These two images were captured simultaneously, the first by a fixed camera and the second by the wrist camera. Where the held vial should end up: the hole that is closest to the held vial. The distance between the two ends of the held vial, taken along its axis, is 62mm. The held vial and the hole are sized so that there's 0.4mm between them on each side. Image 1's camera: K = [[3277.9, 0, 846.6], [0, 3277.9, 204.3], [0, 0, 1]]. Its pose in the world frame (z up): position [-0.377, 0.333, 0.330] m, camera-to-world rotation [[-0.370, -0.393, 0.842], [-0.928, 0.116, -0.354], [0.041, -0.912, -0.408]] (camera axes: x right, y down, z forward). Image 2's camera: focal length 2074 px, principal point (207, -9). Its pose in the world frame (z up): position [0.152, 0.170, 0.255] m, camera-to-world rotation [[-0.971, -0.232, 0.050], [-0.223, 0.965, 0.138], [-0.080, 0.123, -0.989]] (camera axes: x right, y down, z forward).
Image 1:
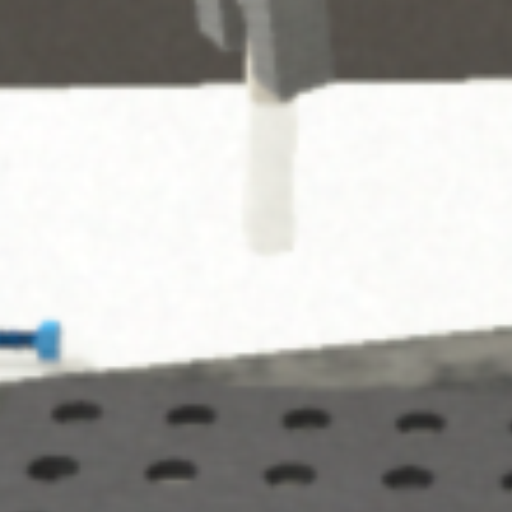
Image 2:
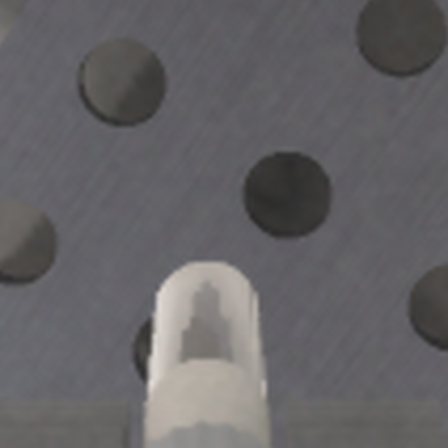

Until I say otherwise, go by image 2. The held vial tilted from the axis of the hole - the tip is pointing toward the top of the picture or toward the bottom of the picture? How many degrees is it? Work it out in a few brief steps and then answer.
Tip at (207, 308)
30 mm back along its center line: (207, 417)
If it were straight, that would be at (174, 420)
The difference has a component of 3.7 px toward the top of the picture
At about 13.23 px/mm, that's 3.7 / 13.23 = 0.3 mm
Its rear end leans asin(0.3 / 30) = 1° that way, so its tip points toward the bottom of the picture
Final answer: Down, 1°
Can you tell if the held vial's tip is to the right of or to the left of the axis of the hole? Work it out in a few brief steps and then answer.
Tip at (207, 308), hole at (287, 195)
Gap along the axis ≈ 44.6 mm
Pushed straight in, it lands at (240, 195)
Its miss has a component of 47.6 px to the left
Scale that way ≈ 9.2 px/mm
Offset = 47.6 / 9.2 = 5.2 mm
Final answer: Left
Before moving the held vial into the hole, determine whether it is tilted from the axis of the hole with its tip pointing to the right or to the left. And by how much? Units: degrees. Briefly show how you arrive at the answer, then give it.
Tip at (207, 308)
30 mm back along its center line: (207, 417)
If it were straight, that would be at (174, 420)
The difference has a component of 32.8 px to the right
At about 13.64 px/mm, that's 32.8 / 13.64 = 2.4 mm
Its rear end leans asin(2.4 / 30) = 5° that way, so its tip points to the left
Final answer: Left, 5°
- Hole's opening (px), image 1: (290, 475)
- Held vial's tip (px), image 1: (269, 245)
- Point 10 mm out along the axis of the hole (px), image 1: (288, 427)
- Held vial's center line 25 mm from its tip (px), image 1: (271, 121)
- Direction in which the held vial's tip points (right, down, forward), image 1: [-0.09, 0.88, 0.46]
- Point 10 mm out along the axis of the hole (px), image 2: (283, 216)
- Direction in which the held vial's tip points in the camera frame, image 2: [0.00, -0.11, 0.99]
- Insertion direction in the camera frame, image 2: [0.08, -0.12, 0.99]
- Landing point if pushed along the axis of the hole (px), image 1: (277, 463)
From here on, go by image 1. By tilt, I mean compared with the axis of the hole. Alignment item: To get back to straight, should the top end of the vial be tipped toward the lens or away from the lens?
The top end should be tipped 4° away from the lens.
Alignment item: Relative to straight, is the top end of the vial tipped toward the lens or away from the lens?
The top end is tipped 4° toward the lens.
